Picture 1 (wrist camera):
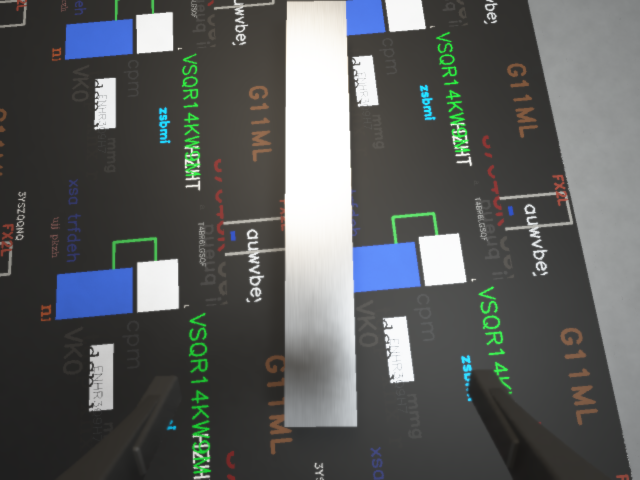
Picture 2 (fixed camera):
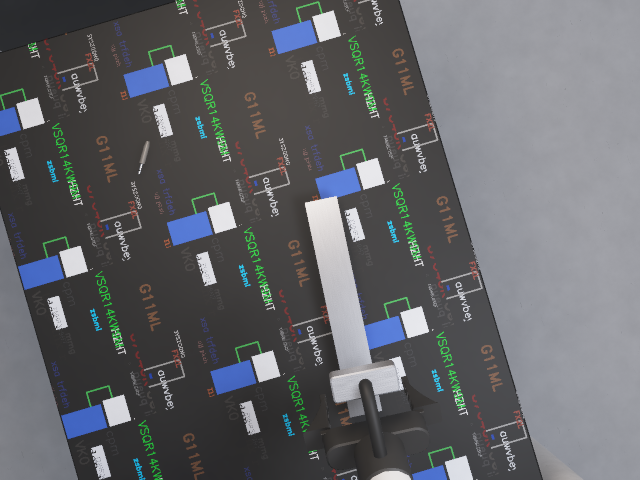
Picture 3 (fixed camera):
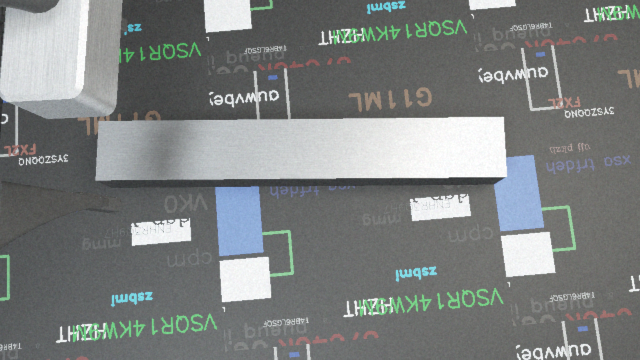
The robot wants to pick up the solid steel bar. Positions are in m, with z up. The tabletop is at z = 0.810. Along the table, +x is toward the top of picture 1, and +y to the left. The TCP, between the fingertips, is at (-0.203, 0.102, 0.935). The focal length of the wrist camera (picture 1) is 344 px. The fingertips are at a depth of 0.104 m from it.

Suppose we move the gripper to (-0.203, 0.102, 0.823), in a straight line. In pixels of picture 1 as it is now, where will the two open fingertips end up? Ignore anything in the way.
(253, 341) and (393, 338)

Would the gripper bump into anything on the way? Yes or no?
No

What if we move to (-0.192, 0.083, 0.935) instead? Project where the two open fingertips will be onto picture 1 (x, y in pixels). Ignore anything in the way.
(246, 349) and (529, 343)

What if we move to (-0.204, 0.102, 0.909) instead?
(208, 371) and (439, 367)

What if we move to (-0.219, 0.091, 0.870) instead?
(257, 386) and (438, 382)
